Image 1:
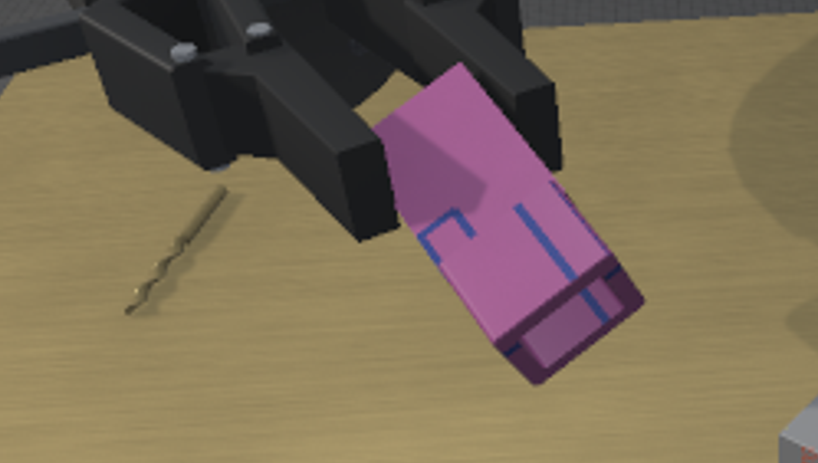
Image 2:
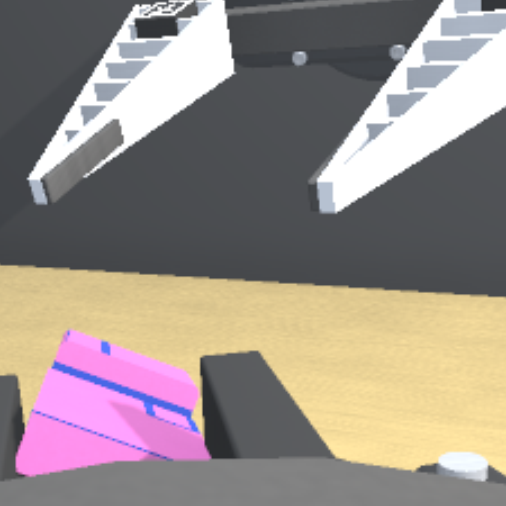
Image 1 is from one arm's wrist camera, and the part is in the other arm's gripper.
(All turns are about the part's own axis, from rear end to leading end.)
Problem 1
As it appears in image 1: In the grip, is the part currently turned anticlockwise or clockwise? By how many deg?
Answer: anticlockwise, 26 deg
